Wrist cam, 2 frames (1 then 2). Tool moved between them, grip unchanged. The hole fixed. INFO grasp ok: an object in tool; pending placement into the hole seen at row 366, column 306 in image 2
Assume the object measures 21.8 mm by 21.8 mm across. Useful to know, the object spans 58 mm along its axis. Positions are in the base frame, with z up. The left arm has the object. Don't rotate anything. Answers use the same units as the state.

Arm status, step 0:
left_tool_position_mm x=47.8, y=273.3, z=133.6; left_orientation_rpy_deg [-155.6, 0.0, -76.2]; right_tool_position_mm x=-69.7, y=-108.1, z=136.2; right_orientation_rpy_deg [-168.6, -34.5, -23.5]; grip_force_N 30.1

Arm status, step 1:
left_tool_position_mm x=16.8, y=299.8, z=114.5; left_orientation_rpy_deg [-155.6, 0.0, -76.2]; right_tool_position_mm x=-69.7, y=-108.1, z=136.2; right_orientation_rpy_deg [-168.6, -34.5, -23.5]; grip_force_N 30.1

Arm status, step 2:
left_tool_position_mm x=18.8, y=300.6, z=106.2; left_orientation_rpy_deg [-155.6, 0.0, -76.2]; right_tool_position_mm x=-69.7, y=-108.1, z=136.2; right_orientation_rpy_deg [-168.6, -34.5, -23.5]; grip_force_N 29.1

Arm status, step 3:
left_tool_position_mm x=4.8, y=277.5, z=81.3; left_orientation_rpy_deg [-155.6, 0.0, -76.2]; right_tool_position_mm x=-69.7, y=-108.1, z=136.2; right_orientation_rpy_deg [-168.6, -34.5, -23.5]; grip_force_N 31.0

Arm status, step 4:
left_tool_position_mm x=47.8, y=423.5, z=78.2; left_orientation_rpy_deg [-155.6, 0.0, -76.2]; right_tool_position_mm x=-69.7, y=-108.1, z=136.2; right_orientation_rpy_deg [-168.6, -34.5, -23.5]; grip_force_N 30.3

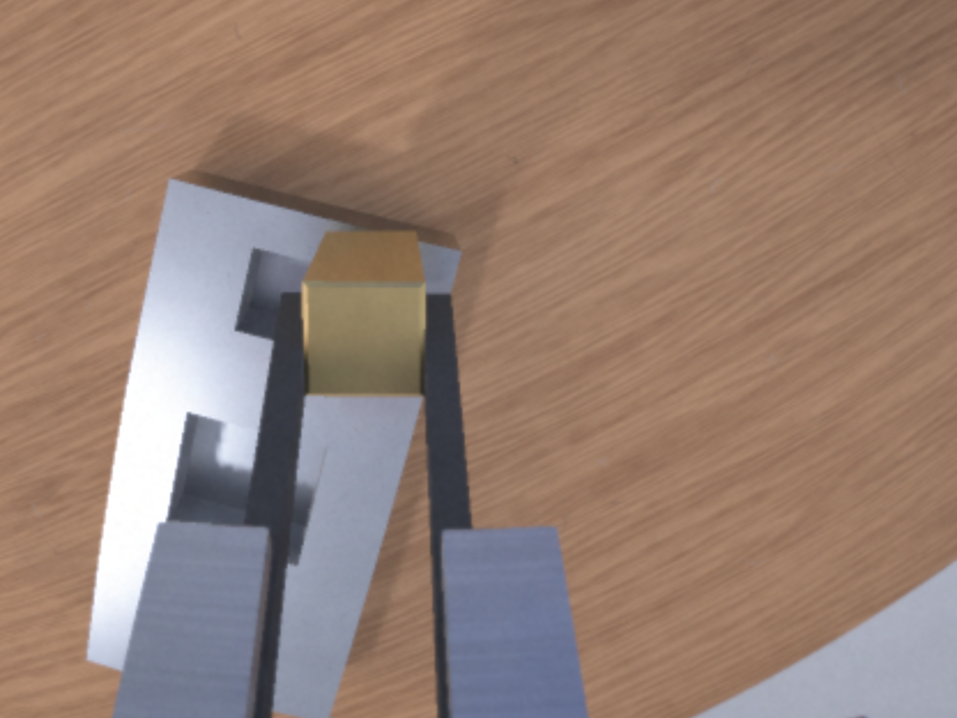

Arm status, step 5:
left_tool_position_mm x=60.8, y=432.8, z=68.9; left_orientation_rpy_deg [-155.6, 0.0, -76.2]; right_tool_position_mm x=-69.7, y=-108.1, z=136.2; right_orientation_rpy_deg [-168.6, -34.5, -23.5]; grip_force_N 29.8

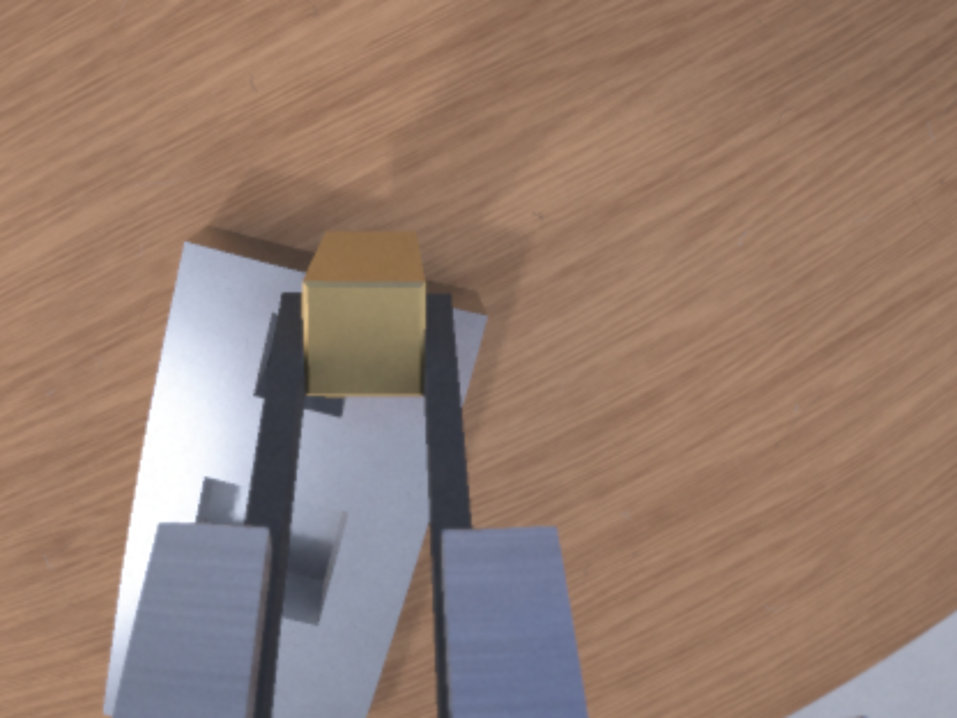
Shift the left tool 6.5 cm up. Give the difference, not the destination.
x=0.0, y=0.0, z=65.0
